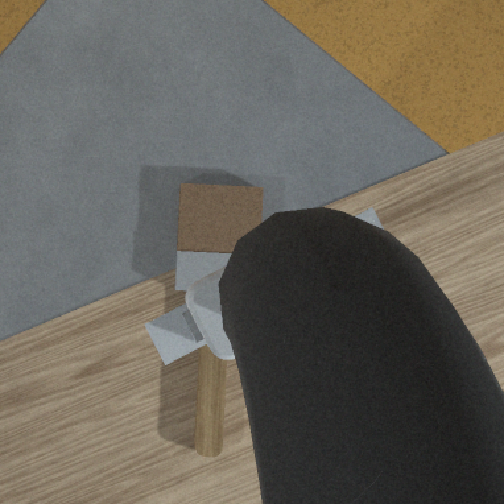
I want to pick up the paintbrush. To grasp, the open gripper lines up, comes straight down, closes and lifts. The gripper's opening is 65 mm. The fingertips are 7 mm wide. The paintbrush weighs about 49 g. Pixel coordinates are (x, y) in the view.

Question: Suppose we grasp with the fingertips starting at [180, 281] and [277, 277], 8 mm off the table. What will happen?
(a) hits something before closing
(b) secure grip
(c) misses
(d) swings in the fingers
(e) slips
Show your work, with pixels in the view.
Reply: Way in: a finger hits the paintbrush at [178, 287].
Answer: a
